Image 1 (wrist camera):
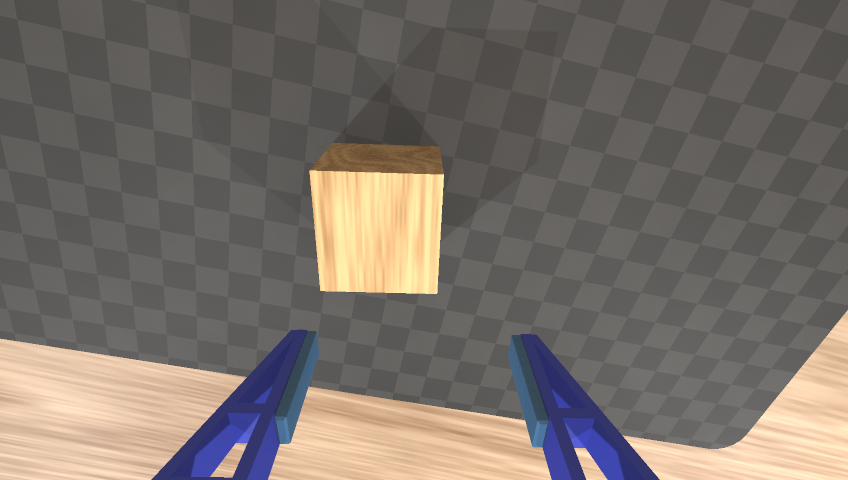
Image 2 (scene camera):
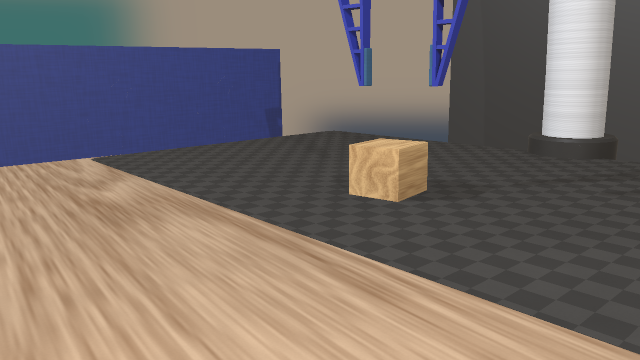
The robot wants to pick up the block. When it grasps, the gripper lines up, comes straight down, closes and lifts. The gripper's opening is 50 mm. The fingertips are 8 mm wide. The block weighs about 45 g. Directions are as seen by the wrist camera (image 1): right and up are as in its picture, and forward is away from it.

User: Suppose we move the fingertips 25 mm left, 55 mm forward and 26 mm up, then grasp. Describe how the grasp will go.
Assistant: A finger hits the block on the way in.

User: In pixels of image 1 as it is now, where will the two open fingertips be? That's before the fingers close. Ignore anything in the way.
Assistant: (290, 242) and (417, 245)

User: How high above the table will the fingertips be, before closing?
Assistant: 21 mm

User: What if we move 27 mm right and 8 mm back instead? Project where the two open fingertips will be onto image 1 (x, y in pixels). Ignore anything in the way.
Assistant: (422, 350) and (628, 354)

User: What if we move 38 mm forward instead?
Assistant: (345, 315) and (487, 318)
